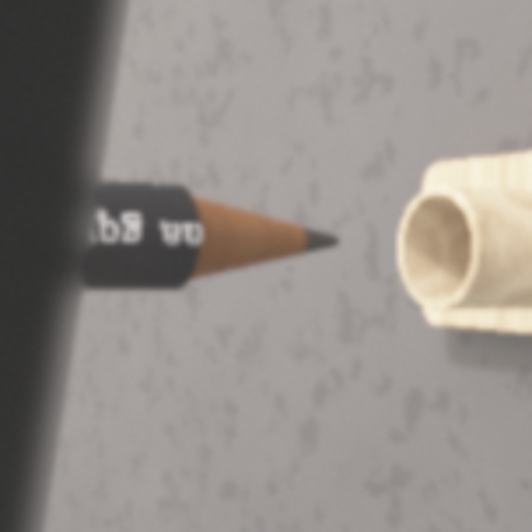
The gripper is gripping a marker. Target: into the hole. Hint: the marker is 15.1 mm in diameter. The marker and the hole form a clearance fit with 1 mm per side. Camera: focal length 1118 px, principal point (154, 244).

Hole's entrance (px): (435, 247)
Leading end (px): (336, 241)
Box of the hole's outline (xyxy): [401, 193, 472, 302]
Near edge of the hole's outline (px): (473, 249)
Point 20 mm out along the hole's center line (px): (328, 245)
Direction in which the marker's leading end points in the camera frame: [0.91, 0.02, 0.42]
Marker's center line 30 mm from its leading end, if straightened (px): (156, 236)
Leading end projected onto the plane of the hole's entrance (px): (429, 243)
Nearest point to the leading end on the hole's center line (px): (341, 245)
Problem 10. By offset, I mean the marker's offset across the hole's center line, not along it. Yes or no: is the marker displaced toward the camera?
No
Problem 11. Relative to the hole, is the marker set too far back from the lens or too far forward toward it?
Too far back from the lens, 1.5 mm.
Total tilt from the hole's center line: 0°
